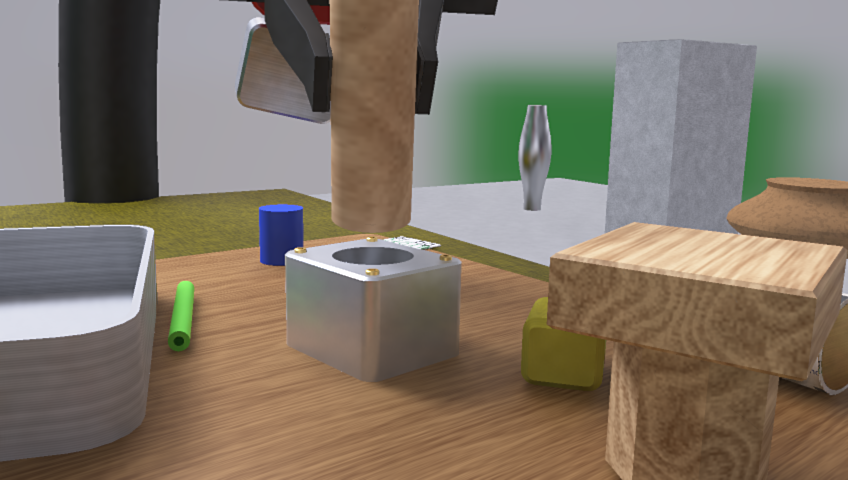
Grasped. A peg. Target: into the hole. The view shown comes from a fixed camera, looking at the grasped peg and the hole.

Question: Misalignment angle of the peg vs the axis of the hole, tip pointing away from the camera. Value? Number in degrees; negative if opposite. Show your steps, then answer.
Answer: If it were straight, the peg would be seen about 80° from end-on
It's seen about 69° from end-on
Its tail end leans 80 - 69 = 11° nearer to the camera, so its tip points further from the camera
So: 11
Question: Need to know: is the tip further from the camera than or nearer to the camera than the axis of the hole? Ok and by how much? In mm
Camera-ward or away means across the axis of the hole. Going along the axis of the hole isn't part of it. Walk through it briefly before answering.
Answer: Tip at (371, 217), hole at (372, 255)
Gap along the axis ≈ 13.0 mm
Pushed straight in, it lands at (371, 252)
Its miss has a component of 3.3 px further from the camera
Scale that way ≈ 0.59 px/mm
Offset = 3.3 / 0.59 = 5.6 mm
So: Further, 5.6 mm
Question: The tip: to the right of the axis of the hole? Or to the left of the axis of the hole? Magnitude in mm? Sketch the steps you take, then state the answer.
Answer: Tip at (371, 217), hole at (372, 255)
Gap along the axis ≈ 13.0 mm
Pushed straight in, it lands at (371, 252)
Its miss has a component of 1.8 px to the left
Scale that way ≈ 2.71 px/mm
Offset = 1.8 / 2.71 = 0.7 mm
So: Left, 0.7 mm
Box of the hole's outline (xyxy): [331, 246, 413, 264]
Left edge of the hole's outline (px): (331, 255)
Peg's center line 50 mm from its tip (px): (373, 82)
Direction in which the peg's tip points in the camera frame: [-0.04, 0.92, 0.38]
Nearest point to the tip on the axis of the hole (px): (373, 220)
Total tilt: 12°
